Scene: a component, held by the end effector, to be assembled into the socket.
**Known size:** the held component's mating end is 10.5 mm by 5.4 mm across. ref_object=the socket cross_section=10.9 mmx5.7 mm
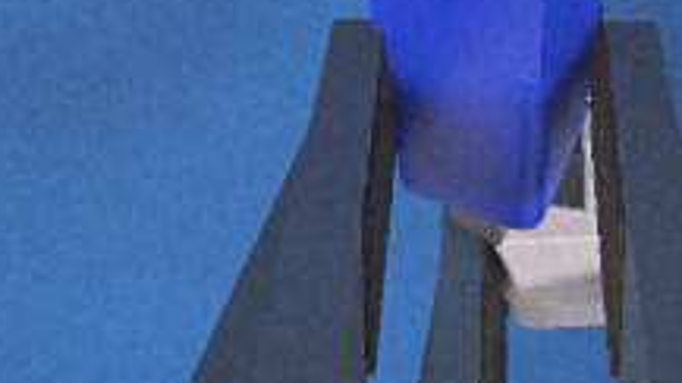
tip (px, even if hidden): (494, 195)
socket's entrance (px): (553, 155)
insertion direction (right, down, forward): [0.17, 0.39, 0.90]
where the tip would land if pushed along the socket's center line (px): (503, 216)

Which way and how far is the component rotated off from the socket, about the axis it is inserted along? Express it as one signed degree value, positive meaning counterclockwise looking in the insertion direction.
-21°

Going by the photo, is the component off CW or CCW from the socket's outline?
It's off 21° CW.

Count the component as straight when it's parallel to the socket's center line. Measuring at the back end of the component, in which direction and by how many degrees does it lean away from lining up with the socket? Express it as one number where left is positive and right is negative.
-10°

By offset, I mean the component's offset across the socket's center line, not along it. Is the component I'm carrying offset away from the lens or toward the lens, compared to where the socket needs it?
It's offset toward the lens.

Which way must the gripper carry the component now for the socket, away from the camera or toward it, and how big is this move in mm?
Away from the camera, 3.9 mm.

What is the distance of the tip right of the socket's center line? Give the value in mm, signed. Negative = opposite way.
-6.7

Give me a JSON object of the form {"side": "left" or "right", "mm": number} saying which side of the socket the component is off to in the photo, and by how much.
{"side": "left", "mm": 6.7}
